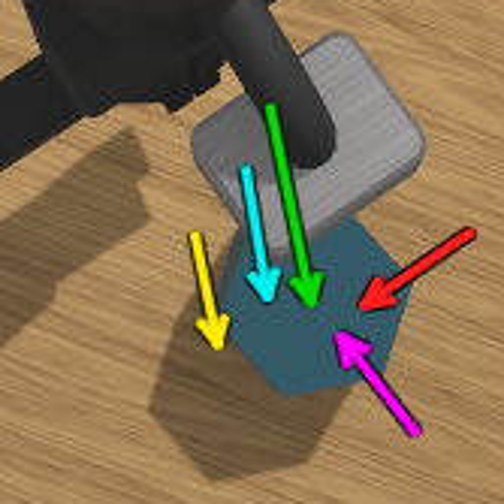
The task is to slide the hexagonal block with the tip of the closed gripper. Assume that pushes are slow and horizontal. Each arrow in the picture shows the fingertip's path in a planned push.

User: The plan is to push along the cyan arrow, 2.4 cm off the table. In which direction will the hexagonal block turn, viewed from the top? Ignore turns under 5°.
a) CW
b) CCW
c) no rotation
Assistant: b

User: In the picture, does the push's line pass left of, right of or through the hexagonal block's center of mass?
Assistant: Left of it

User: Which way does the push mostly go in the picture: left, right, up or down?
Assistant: down

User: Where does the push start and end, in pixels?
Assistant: From [245, 169] to [267, 297]
